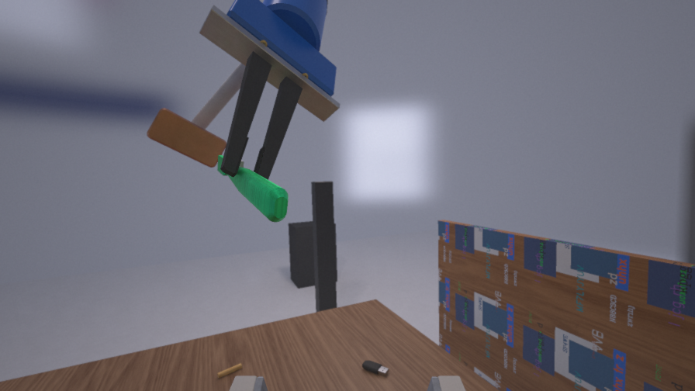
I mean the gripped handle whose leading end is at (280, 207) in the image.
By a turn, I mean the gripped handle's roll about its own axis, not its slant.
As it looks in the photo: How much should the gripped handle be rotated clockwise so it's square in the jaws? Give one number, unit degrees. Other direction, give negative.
+24.2
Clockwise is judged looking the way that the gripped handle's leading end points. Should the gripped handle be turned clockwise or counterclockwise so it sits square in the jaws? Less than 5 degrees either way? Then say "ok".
Counterclockwise
